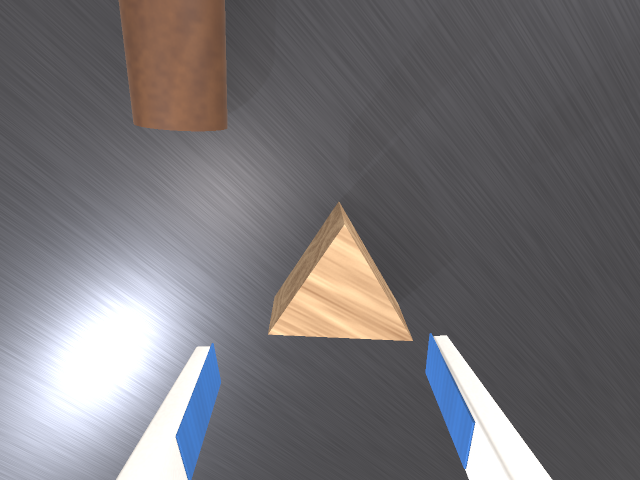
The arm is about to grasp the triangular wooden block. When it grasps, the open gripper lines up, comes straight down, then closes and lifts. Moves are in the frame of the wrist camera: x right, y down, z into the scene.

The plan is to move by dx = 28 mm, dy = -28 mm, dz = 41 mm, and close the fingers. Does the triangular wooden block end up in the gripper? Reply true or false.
false
